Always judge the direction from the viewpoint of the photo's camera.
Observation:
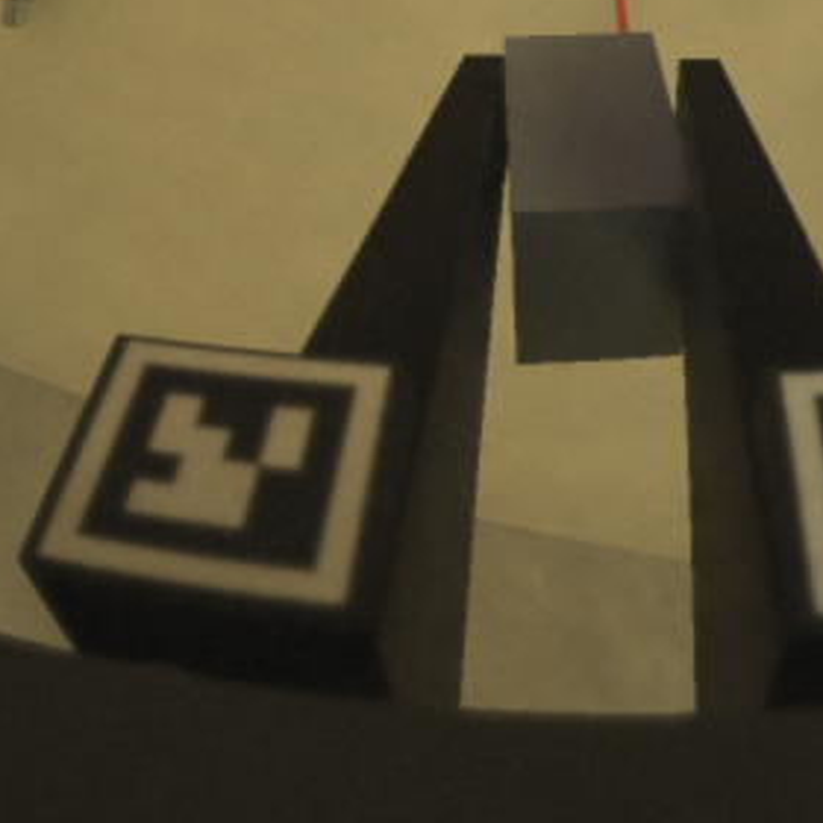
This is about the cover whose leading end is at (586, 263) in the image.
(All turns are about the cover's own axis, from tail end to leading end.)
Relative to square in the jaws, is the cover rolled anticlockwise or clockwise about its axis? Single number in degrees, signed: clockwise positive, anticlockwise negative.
-6

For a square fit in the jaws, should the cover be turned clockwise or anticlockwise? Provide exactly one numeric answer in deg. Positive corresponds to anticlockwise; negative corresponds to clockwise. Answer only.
-6
